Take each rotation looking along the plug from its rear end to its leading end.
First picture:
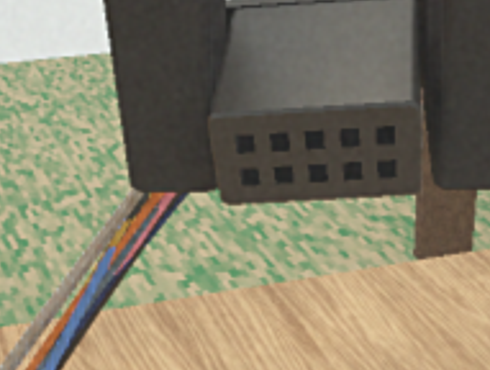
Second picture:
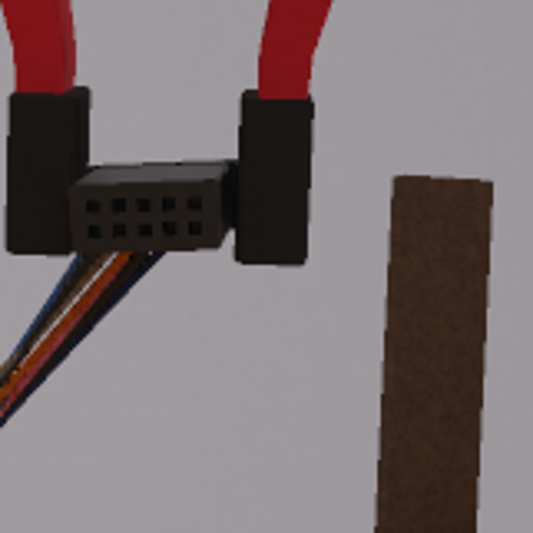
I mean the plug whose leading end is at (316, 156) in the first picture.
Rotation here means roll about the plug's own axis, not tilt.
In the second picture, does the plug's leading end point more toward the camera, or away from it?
Toward
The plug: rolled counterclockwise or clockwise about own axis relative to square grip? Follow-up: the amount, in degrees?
Clockwise, 5 degrees
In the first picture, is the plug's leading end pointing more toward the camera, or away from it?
Toward
